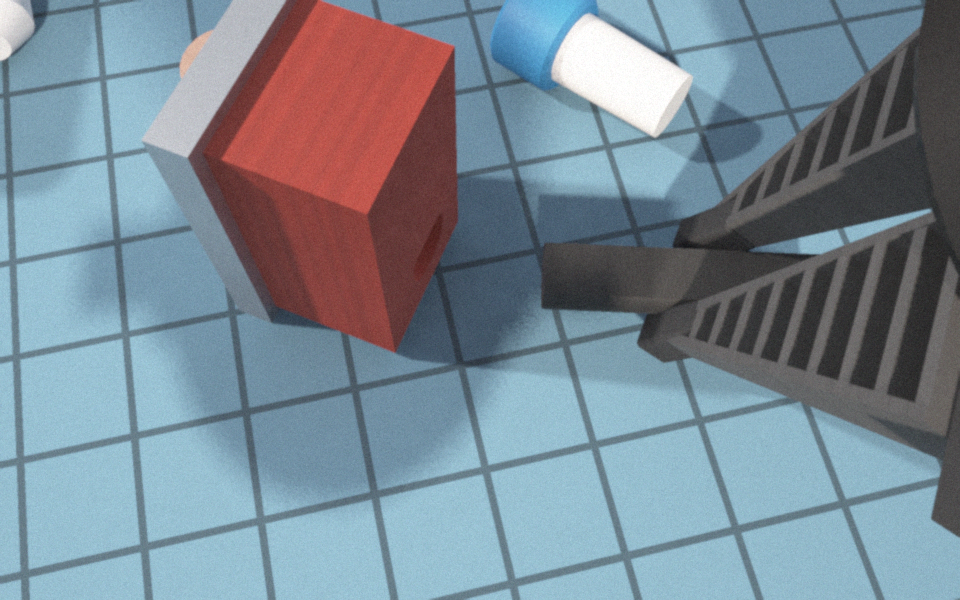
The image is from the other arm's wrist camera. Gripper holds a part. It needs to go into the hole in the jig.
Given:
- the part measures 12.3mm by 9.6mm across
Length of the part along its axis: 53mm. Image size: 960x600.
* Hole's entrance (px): [428, 247]
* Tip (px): [543, 275]
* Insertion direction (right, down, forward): [-0.93, -0.35, 0.14]
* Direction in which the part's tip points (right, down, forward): [-1.00, -0.04, 0.02]
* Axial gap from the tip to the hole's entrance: 21.9 mm
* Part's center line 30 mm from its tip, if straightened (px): [700, 334]
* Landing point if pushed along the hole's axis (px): [433, 234]
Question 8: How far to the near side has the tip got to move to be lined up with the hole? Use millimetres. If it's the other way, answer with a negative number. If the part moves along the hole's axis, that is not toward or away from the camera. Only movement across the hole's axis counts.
0.1
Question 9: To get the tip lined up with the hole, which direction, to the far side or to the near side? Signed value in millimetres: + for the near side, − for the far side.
0.1
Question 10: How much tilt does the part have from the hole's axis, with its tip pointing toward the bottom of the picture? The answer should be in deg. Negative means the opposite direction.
18
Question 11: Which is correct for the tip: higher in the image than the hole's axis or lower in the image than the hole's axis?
Higher
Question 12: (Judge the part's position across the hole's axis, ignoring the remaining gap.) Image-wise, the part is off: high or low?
High
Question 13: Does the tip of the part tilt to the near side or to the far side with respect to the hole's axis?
Near side
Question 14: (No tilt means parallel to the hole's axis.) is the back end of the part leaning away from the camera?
yes
